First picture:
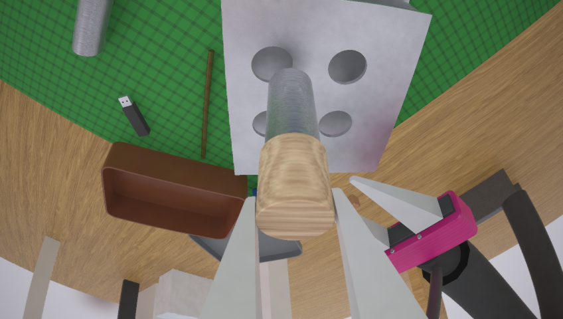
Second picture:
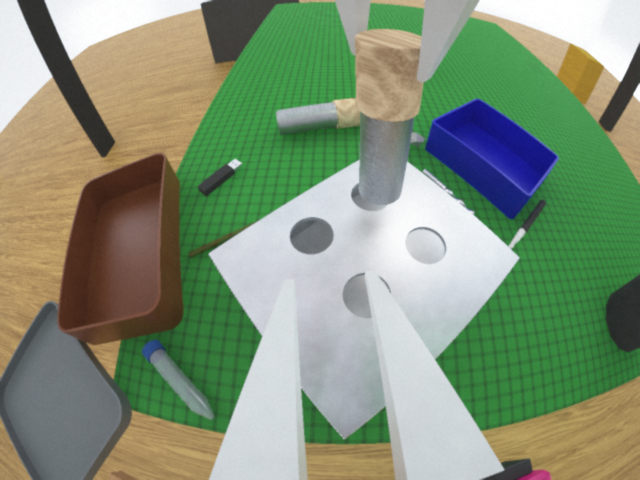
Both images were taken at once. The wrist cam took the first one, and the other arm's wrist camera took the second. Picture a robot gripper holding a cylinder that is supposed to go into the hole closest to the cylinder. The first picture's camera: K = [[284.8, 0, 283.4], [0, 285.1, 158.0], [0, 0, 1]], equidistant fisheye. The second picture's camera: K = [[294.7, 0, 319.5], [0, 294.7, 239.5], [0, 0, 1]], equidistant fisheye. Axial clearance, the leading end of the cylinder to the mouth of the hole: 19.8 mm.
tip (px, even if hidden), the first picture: (290, 85)
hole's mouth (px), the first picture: (272, 65)
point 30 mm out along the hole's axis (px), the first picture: (274, 86)
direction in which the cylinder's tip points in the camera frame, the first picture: [-0.01, -0.73, 0.68]
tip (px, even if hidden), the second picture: (380, 190)
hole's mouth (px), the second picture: (370, 195)
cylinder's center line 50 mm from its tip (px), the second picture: (385, 132)
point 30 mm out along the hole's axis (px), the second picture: (375, 168)
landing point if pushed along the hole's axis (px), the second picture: (376, 207)
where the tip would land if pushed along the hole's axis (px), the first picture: (287, 71)
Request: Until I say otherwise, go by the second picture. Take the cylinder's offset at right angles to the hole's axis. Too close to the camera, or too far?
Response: Too close.
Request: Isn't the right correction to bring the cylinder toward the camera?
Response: No
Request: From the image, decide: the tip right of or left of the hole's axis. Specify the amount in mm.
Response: right, 6.2 mm
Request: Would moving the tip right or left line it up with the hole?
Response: left
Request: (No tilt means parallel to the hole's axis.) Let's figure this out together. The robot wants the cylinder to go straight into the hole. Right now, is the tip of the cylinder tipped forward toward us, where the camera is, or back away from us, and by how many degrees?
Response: Forward toward us, 2 degrees.
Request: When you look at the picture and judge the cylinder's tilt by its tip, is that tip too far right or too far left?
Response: The tip is too far right.
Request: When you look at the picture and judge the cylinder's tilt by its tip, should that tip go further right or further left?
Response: The tip should go further left.
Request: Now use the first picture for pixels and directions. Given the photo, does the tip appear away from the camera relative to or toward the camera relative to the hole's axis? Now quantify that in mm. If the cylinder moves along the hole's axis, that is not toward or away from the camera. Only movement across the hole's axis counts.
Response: away, 7.1 mm
